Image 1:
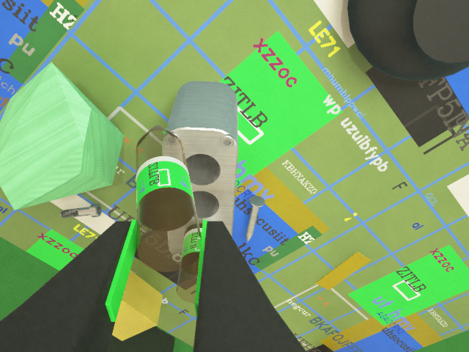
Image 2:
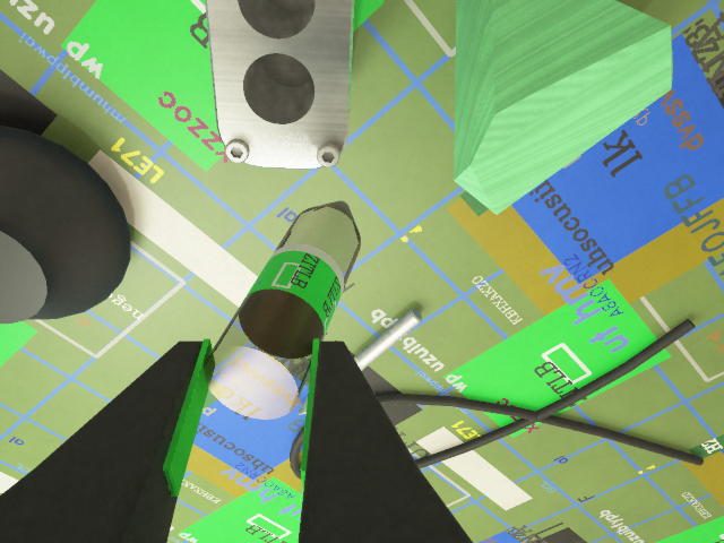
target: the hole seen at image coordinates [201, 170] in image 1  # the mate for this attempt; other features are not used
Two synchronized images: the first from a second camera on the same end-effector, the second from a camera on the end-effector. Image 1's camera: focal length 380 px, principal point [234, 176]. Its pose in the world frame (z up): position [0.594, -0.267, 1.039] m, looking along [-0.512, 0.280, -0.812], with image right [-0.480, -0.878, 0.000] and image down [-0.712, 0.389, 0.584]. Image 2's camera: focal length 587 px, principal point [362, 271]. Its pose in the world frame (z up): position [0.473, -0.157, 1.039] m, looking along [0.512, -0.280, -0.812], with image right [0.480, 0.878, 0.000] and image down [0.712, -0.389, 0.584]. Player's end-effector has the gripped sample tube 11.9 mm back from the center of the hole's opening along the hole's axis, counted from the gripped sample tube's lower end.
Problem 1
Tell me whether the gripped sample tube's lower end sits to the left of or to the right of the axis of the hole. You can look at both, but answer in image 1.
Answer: left

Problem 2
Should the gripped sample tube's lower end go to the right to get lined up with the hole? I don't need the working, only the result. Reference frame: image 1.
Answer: yes

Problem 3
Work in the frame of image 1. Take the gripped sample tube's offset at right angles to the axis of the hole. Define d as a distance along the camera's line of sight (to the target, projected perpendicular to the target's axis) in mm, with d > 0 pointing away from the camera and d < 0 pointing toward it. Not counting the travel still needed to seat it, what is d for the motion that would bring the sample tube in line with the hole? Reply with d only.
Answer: 24

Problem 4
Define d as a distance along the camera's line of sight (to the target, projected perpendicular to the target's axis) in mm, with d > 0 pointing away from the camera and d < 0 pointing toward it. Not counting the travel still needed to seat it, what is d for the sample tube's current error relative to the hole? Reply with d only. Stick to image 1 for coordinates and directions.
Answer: -24
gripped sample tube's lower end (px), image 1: [157, 130]
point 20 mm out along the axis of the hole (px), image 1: [198, 195]
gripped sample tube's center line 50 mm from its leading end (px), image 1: [166, 206]
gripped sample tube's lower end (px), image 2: [341, 208]
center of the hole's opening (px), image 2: [279, 90]
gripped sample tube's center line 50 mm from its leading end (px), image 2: [283, 320]
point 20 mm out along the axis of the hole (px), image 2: [269, 118]
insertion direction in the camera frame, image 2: [0.00, -0.58, 0.81]
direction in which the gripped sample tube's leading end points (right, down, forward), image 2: [0.21, -0.55, 0.80]
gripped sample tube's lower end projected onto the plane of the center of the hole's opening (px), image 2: [342, 187]
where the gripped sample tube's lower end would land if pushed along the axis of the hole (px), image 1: [161, 117]

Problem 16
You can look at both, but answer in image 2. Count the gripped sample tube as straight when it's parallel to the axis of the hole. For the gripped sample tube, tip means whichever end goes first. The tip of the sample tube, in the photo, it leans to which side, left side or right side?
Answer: right

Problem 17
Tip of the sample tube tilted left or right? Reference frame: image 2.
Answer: Right

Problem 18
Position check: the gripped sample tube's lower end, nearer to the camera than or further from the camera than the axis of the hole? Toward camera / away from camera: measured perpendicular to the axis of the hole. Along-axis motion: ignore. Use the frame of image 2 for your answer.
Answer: further

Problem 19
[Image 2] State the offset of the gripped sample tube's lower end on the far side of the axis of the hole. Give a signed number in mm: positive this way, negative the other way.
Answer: 25
